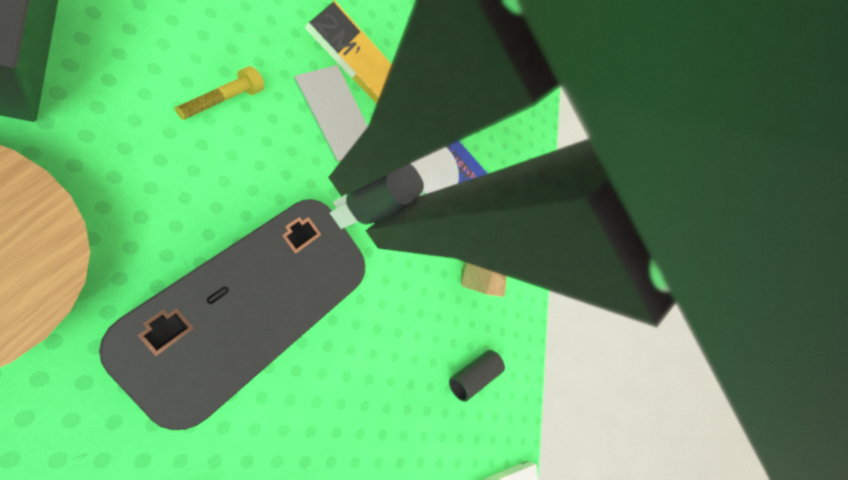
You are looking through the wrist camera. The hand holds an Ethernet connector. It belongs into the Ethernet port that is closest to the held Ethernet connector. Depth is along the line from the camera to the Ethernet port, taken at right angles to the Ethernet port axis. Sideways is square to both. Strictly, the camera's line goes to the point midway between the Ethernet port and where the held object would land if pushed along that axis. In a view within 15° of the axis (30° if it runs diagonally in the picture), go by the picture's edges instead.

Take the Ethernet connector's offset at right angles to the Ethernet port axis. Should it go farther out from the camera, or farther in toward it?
Farther in toward the camera, 1.9 mm.
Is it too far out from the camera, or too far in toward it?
Too far out from the camera, 1.9 mm.
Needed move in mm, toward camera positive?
1.9 mm
